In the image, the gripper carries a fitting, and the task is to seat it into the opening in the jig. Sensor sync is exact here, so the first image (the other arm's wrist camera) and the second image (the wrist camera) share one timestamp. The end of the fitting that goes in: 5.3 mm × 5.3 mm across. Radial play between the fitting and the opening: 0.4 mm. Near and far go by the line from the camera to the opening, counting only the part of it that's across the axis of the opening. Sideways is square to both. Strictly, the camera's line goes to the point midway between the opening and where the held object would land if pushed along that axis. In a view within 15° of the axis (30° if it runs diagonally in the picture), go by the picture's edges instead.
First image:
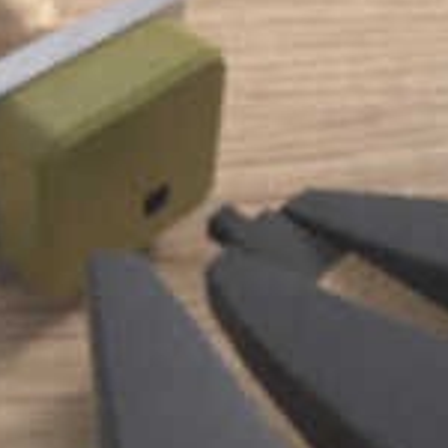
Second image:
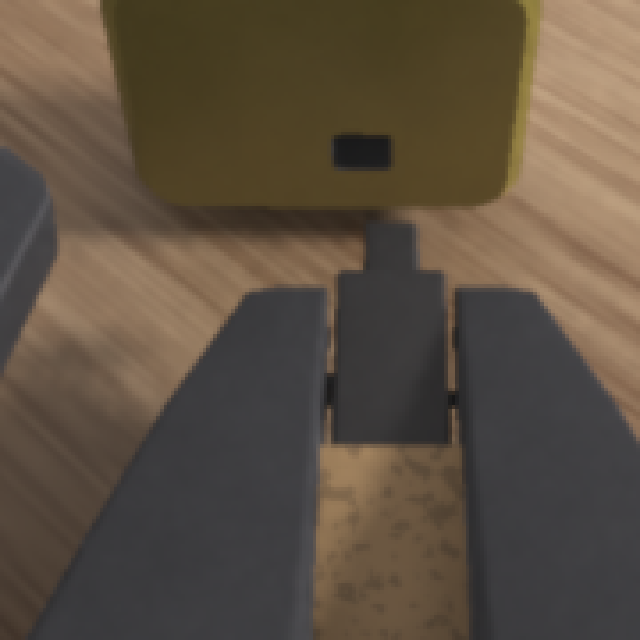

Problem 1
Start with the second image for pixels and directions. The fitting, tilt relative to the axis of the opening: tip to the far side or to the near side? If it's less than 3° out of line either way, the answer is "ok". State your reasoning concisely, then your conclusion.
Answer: If it were straight, the fitting would be seen about 58° from end-on
It's seen about 54° from end-on
Its tail end leans 58 - 54 = 4° to the near side, so its tip points to the far side
Answer: Far side
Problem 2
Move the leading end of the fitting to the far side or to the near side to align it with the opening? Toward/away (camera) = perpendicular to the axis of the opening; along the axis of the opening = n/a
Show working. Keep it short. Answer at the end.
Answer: The second image: tip at (391, 237), opening at (362, 152)
The first image: tip at (216, 219), opening at (156, 201)
Let g be the gap along the axis, d the offset away from the second image's camera, and s the offset to the right in the second image
s ≈ 3.1 mm
In the second image it looks 8.2 mm out along the axis: 0.81 g + 0.59 d - 0.01 s = 8.2
In the first image it looks -3.6 mm across the axis (down is positive): 0.58 d - 0.82 s = -3.6
Solving: g = 11.5 mm, d = -1.8 mm
Answer: Far side
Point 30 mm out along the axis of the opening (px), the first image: (284, 297)
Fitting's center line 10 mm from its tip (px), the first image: (260, 249)
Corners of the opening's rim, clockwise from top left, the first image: (145, 197), (169, 181), (167, 204), (143, 220)
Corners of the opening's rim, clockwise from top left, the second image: (333, 135), (390, 135), (390, 169), (334, 169)
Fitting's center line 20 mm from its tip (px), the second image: (391, 430)
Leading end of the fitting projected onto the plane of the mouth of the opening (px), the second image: (391, 142)
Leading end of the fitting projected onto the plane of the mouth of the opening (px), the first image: (169, 185)
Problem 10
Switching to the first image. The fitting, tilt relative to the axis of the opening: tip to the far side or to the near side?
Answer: Far side
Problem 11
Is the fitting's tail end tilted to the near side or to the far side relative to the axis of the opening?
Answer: Near side
